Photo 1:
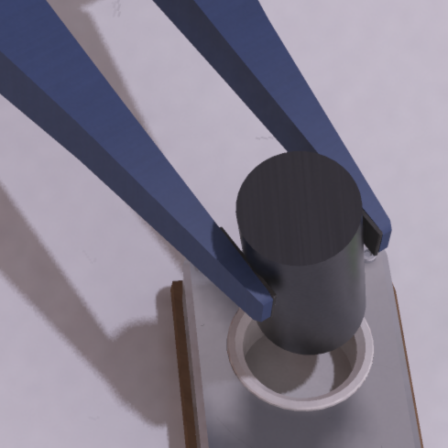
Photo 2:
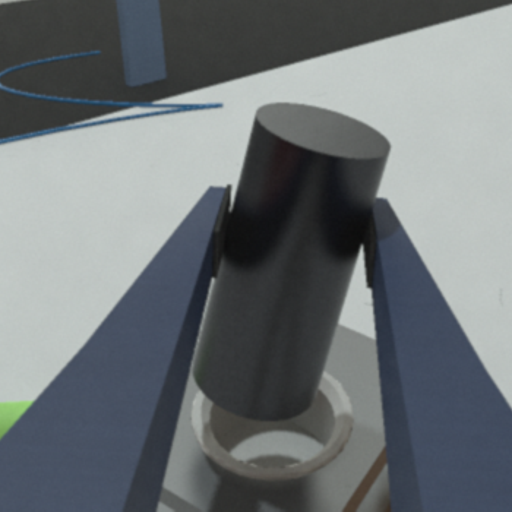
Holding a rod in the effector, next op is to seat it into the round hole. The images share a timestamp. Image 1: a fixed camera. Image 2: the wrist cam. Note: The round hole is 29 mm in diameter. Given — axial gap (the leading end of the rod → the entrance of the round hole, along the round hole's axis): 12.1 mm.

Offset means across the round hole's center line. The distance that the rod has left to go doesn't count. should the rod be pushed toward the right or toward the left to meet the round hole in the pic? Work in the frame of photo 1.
toward the left
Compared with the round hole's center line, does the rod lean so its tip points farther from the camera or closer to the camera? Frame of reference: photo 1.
farther
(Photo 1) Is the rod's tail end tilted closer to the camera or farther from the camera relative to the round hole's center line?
closer
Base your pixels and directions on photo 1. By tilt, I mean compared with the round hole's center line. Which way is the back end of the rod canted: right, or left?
It's canted left.
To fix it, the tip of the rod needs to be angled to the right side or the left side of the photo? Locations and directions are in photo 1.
It needs to be angled to the left side.
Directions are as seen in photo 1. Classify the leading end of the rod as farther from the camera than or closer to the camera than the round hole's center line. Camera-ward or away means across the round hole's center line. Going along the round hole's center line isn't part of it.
farther
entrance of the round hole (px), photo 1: [300, 343]
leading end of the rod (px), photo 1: [308, 301]
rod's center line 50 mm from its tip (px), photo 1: [300, 224]
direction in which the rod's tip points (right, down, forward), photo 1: [0.19, 0.45, 0.87]
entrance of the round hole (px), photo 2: [273, 409]
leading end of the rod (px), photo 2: [255, 375]
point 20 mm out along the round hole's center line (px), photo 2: [278, 337]
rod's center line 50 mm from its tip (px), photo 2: [312, 170]
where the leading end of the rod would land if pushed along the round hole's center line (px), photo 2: [252, 418]
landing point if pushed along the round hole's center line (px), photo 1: [306, 326]
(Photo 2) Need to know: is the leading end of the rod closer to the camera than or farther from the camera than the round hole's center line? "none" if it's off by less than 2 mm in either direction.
closer
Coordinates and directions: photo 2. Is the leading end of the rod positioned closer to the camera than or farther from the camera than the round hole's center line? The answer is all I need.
closer
